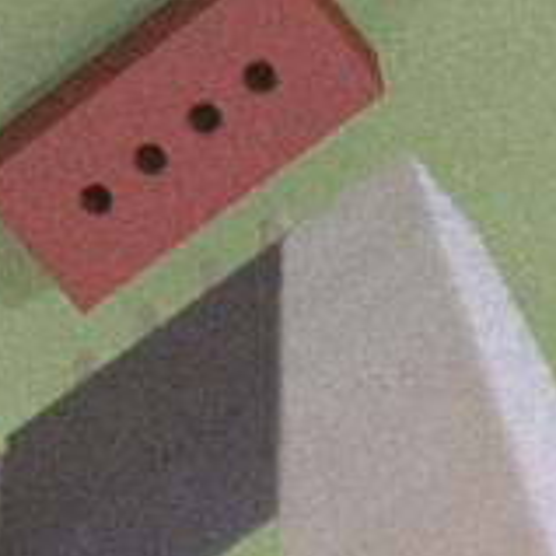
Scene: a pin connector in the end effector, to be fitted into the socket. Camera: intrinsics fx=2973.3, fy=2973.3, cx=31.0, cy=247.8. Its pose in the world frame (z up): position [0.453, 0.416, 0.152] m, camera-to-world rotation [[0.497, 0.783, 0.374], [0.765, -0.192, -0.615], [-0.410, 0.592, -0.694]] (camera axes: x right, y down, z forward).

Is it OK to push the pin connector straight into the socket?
Yes. It's lined up and straight, so guide it straight in.

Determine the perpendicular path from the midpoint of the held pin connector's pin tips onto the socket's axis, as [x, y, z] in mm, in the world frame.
[0.1, 0.1, 0.0]

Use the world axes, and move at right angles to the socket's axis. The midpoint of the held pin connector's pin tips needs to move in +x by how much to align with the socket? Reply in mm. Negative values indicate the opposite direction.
0.1

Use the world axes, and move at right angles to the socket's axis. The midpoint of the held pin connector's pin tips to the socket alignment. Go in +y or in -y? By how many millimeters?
+y, 0.1 mm

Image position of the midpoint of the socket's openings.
[177, 140]

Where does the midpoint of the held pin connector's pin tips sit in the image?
[179, 296]

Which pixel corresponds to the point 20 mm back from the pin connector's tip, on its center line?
[185, 495]

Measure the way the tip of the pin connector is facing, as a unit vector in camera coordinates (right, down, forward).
[0.04, -0.36, 0.93]

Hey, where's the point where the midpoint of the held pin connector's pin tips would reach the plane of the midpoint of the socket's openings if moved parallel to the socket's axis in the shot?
[175, 138]

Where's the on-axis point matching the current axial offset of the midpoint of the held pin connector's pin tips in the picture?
[182, 298]
